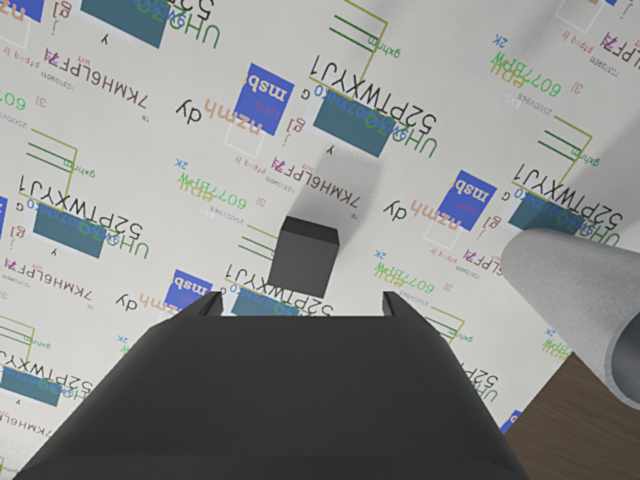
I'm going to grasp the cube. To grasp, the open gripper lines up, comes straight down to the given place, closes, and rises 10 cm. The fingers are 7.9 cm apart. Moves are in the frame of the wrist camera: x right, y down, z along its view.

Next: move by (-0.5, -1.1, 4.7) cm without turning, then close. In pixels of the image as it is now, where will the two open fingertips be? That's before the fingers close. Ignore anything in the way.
(236, 269) and (360, 269)

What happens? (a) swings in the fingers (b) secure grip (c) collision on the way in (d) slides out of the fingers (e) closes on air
e
